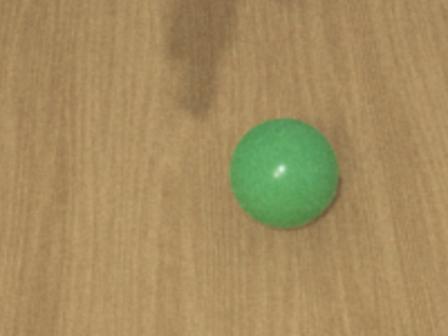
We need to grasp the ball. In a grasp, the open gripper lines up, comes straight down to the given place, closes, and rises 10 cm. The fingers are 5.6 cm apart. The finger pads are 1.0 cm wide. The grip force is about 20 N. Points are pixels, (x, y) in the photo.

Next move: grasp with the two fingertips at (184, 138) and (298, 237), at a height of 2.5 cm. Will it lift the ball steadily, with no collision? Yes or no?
No
